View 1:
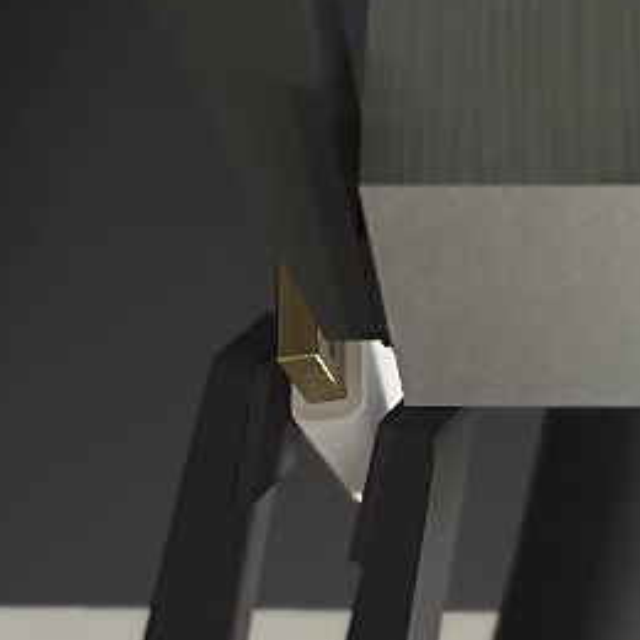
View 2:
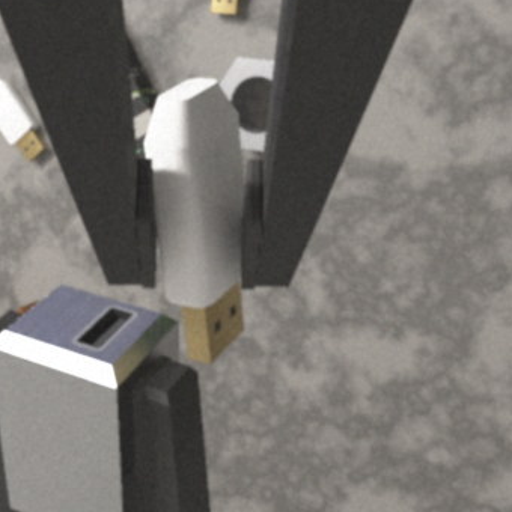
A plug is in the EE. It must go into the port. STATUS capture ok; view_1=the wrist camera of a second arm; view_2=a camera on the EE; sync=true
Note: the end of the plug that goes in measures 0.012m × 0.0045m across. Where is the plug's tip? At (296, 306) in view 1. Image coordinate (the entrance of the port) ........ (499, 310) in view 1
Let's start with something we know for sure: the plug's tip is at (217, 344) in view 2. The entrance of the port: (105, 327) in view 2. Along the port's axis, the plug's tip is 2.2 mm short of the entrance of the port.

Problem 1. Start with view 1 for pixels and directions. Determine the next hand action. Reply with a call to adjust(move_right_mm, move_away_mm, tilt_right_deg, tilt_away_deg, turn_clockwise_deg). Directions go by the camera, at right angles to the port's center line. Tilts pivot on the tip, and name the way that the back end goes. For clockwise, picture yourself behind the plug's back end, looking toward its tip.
adjust(20.6, -6.1, -8, 1, -4)
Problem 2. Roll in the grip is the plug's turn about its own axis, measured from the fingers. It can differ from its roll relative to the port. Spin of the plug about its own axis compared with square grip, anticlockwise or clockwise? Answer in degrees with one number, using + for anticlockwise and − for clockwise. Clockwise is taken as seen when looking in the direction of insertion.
-31
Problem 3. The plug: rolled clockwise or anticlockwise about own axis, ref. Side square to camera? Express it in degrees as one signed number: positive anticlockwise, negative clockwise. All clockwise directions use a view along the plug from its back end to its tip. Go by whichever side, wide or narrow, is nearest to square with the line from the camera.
28
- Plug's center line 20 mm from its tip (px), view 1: (344, 381)
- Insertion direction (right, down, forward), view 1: [0.00, -0.40, -0.91]
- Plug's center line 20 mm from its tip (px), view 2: (205, 239)
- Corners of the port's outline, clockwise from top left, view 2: (74, 341), (111, 307), (134, 314), (98, 349)
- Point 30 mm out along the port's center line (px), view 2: (97, 175)
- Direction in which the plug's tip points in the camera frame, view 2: [0.11, 0.87, 0.48]
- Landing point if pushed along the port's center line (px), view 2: (216, 355)
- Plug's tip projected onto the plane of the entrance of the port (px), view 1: (293, 296)
